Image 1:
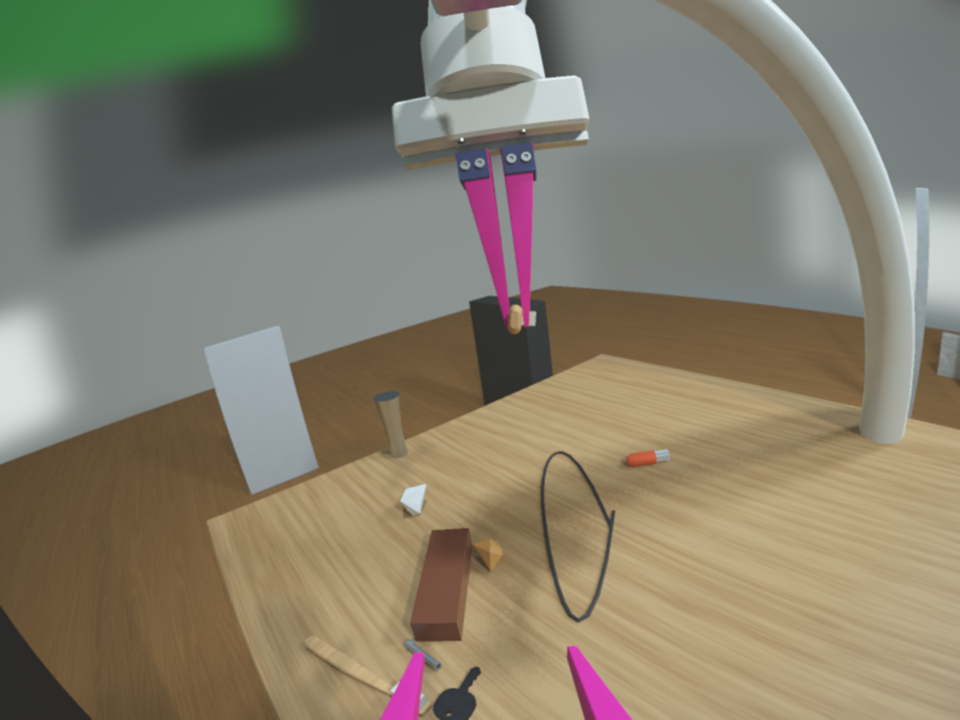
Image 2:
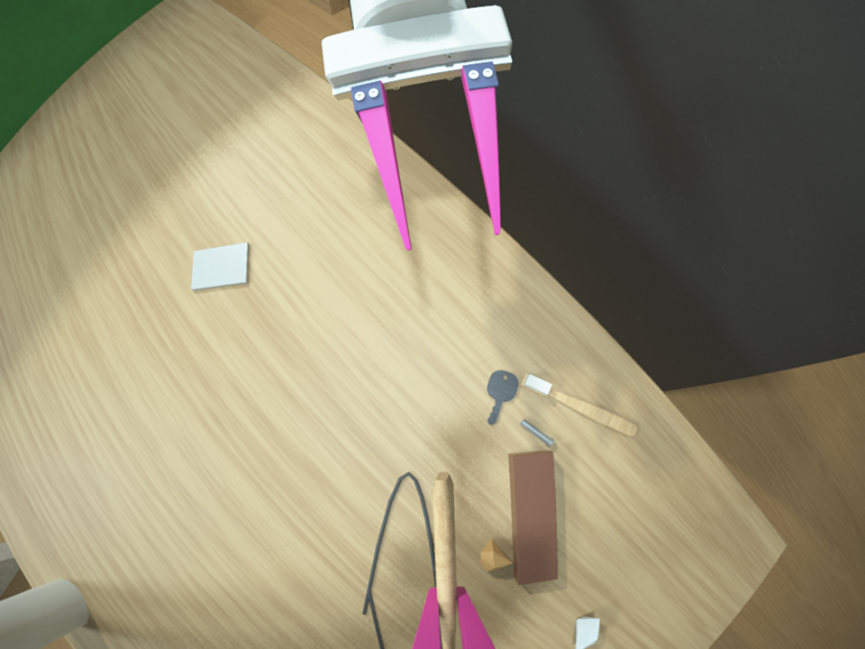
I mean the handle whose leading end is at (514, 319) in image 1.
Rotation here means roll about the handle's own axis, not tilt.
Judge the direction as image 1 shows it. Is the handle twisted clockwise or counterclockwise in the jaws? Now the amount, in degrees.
Clockwise, 11°
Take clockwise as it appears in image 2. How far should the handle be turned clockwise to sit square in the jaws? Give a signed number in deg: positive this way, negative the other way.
-11
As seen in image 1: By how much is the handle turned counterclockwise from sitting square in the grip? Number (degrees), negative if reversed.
-11
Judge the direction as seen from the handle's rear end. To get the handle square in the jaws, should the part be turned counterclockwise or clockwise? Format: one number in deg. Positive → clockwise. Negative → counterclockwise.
11
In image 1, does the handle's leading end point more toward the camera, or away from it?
Toward
